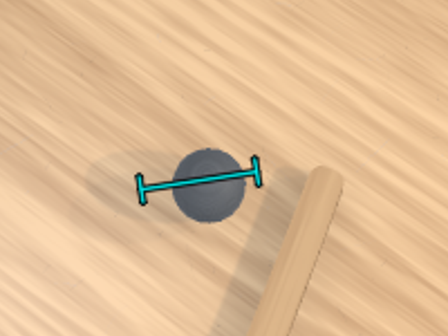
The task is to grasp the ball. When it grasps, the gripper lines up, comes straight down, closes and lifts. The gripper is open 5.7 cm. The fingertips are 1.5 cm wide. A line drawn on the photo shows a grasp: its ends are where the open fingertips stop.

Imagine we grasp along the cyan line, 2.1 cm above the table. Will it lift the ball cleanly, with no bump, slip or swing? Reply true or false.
true
